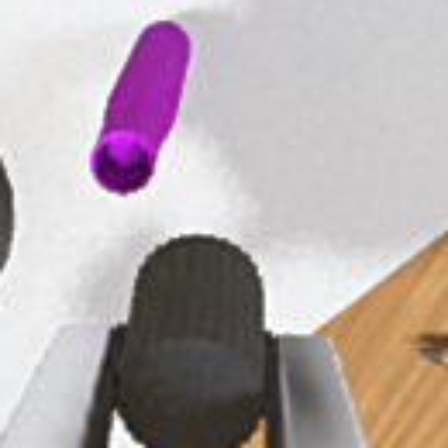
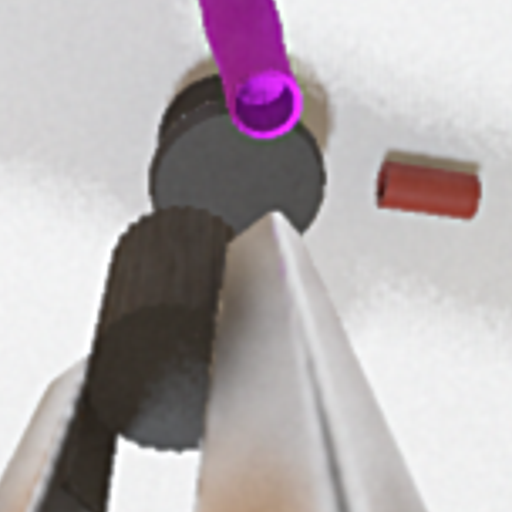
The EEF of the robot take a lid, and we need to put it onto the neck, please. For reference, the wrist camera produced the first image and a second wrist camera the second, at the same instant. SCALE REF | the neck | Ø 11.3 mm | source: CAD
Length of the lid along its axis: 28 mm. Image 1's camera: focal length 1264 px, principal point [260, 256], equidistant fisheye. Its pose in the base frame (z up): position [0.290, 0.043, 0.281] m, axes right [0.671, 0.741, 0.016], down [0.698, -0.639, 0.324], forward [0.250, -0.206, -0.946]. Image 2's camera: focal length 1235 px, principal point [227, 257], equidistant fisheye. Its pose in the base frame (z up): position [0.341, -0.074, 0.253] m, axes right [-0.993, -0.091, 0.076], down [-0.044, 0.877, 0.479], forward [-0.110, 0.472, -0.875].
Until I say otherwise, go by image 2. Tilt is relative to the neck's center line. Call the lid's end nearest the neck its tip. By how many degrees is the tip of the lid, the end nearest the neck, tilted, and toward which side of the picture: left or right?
3° to the right
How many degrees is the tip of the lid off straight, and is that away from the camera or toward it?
6°, away from the camera
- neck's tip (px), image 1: [122, 163]
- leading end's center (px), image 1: [199, 291]
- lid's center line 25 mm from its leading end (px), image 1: [190, 390]
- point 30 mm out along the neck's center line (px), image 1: [103, 216]
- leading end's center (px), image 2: [180, 272]
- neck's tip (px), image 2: [265, 104]
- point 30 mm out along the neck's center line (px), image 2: [288, 188]
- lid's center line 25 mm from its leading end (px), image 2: [171, 368]
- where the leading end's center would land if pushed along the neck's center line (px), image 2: [168, 134]
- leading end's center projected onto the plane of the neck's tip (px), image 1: [206, 201]
